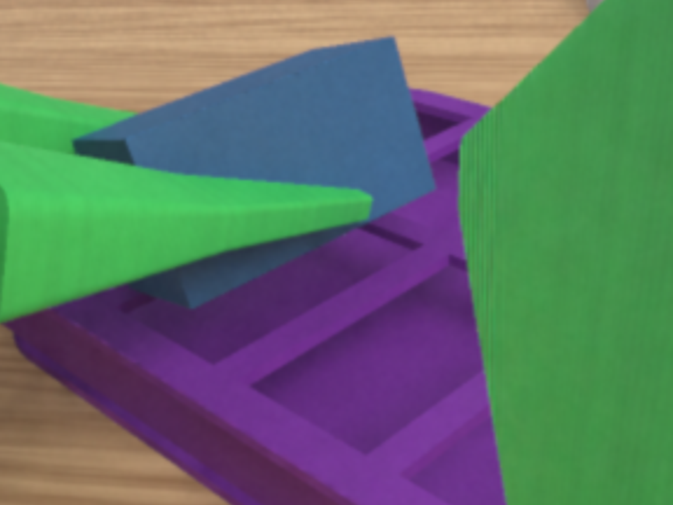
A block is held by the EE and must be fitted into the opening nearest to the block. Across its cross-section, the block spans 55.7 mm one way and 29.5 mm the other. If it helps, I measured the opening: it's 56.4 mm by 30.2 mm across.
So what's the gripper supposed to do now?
Swing the block's tail end 12° right and 12° closer to the camera, pivoting on its lower end. Twist it 9° counterclockwise, as seen from its tail end. Shift the block 2.2 mm left. Then push it straight in.

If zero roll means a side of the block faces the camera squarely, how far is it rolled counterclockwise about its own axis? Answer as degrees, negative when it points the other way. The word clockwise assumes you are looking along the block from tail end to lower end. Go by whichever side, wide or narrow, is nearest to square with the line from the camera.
26
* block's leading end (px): (283, 239)
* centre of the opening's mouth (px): (275, 274)
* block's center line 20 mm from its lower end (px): (249, 140)
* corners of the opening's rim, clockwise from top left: (114, 307), (323, 205), (424, 244), (213, 365)
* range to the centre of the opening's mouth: 19.3 cm
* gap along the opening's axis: 7.9 mm
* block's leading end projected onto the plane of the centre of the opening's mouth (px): (287, 274)
